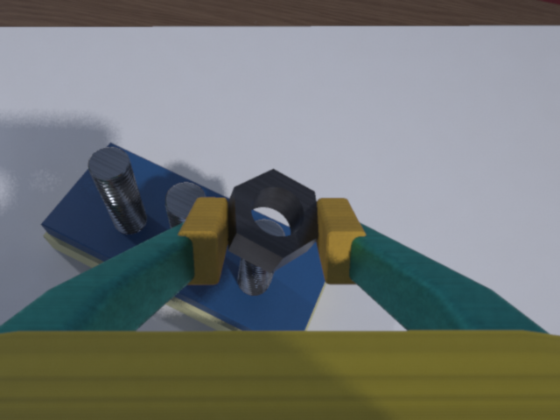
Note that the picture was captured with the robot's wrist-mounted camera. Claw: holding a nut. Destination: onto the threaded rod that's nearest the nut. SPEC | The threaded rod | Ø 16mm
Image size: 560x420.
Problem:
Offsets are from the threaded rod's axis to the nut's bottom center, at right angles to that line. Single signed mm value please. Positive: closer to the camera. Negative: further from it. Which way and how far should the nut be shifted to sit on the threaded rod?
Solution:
-8.0

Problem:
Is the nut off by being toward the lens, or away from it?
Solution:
Toward the lens, 8.0 mm.

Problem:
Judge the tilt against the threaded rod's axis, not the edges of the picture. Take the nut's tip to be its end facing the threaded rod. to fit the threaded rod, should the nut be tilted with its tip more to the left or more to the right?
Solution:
right

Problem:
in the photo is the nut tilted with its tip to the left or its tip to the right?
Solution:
left

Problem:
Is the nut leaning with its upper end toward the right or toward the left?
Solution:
Its upper end is leaning toward the right.
